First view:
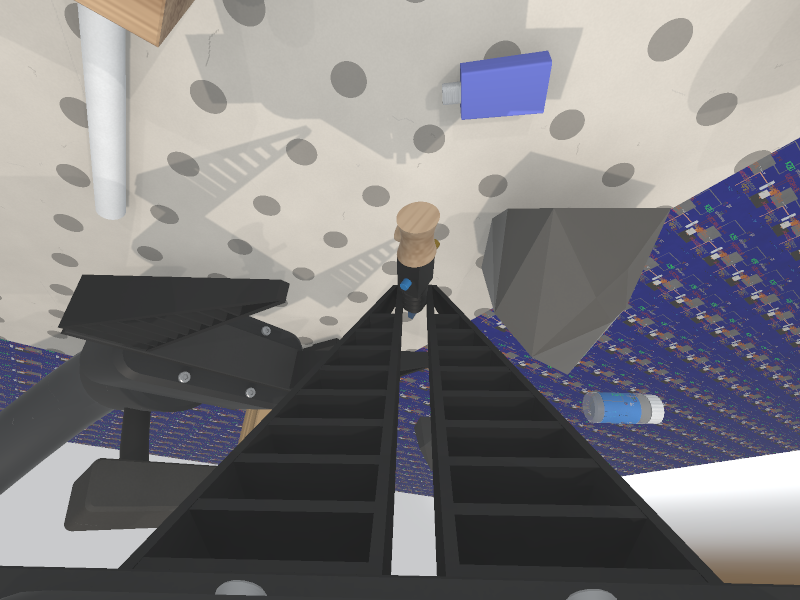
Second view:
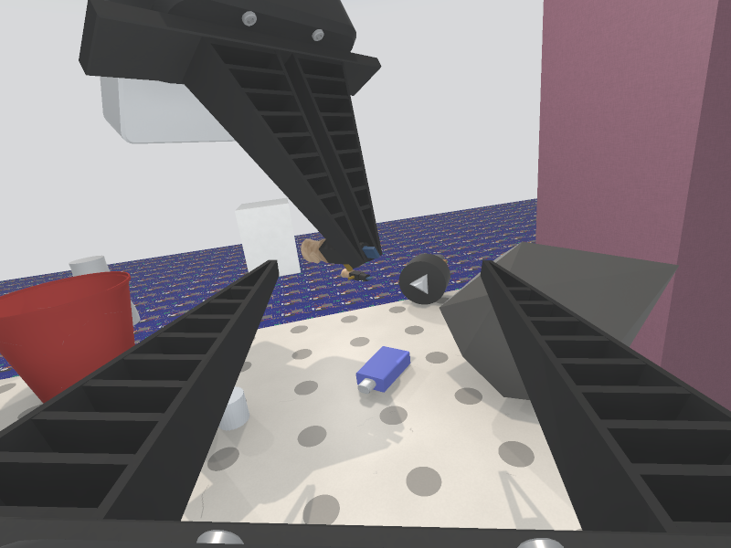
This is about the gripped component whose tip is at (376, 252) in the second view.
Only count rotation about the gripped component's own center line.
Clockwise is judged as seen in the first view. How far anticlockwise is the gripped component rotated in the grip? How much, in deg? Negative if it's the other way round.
-30

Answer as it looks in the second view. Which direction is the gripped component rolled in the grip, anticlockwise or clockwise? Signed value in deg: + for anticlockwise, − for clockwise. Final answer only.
30
